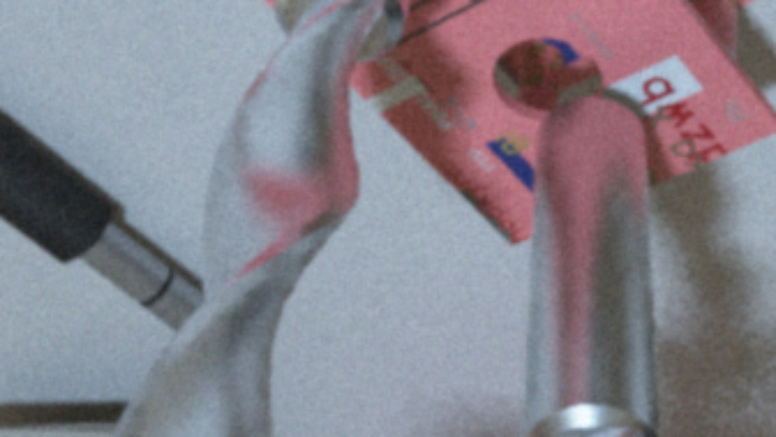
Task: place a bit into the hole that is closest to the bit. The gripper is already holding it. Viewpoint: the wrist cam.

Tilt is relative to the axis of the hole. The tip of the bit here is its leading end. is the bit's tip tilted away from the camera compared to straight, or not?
yes

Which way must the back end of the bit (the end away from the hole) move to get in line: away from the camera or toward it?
Away from the camera

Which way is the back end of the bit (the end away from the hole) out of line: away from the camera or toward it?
Toward it

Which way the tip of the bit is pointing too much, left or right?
It points too much to the left.

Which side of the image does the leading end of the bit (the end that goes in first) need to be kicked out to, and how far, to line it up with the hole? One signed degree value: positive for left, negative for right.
-4°

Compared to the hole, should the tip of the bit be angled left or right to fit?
Right.

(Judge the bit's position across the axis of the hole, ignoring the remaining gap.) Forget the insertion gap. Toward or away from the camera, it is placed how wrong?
Too far away from the camera

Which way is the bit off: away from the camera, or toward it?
away

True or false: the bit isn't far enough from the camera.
False

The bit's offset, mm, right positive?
5.2 mm

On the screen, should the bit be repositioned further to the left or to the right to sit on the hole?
It should be repositioned further to the left.
